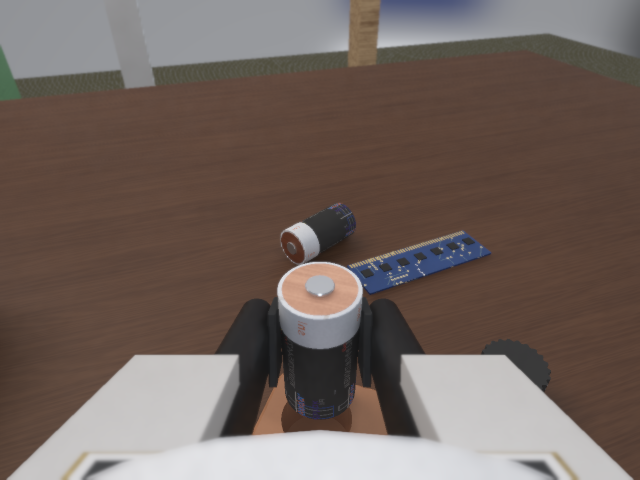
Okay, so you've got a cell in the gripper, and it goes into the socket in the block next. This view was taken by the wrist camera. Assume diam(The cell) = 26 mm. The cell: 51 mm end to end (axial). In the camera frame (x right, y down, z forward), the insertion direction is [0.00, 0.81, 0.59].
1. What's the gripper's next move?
Shift the cell 1.3 mm left and 5.4 mm to the near side. Then guide it straight in.
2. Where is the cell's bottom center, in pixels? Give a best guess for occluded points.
(320, 388)
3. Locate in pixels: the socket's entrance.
(316, 417)
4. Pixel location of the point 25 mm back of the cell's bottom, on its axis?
(320, 342)
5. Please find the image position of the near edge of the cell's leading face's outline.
(320, 420)
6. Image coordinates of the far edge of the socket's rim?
(316, 387)
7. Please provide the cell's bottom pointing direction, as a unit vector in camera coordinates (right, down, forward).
[0.00, 0.81, 0.59]
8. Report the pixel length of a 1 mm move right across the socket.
2.7
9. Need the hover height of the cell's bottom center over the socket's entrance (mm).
10.2
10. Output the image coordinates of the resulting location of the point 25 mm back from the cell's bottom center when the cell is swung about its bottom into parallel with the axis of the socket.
(320, 342)
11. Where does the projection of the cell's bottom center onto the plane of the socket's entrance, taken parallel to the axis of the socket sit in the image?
(320, 404)
